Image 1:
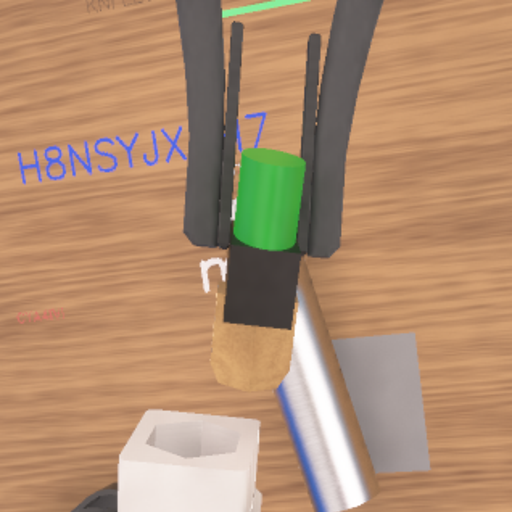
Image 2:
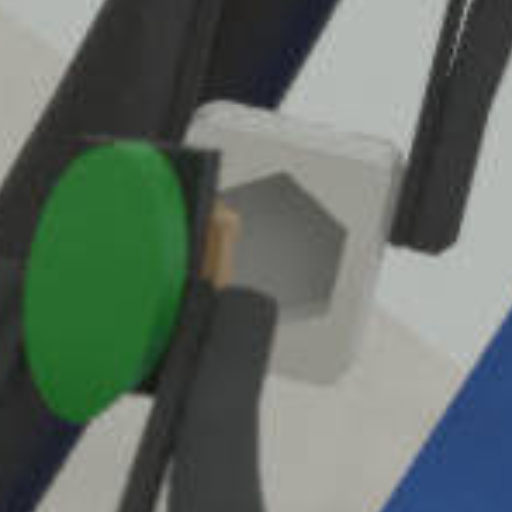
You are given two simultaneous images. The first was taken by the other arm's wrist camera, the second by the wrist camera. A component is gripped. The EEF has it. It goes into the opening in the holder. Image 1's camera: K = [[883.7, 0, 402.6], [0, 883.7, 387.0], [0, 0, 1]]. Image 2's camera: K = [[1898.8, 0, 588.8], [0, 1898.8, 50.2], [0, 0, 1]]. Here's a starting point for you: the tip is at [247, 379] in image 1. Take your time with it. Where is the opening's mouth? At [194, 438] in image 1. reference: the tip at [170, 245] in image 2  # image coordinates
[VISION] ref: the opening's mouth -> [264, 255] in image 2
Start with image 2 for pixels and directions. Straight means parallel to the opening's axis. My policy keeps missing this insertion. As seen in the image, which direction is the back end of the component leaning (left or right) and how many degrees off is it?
Left, 2 degrees

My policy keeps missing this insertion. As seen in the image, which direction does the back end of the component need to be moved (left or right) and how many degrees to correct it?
Right, 2 degrees

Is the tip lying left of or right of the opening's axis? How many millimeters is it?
8 mm left

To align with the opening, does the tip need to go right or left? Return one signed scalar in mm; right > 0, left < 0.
+8

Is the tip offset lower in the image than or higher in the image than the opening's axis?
Higher

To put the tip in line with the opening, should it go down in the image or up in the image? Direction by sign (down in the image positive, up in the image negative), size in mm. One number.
+2

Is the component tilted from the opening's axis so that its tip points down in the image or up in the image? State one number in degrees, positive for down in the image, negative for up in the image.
+2

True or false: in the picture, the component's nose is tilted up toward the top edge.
False

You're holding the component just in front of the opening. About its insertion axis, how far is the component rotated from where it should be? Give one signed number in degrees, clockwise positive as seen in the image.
-7°

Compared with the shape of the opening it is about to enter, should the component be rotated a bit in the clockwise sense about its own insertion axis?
Yes
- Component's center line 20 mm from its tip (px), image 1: [260, 270]
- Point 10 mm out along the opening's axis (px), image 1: [197, 386]
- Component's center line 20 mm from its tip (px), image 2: [135, 262]
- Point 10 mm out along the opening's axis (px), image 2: [257, 266]
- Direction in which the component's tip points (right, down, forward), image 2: [-0.07, 0.03, 1.00]
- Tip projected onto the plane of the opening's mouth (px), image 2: [184, 233]
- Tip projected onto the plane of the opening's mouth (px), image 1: [242, 443]

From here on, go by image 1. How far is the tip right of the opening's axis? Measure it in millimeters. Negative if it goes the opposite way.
+9

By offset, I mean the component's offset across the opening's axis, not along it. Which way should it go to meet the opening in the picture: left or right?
Left

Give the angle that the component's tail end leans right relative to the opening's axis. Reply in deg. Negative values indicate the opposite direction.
+2

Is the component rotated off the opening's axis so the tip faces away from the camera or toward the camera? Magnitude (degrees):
1 degree away
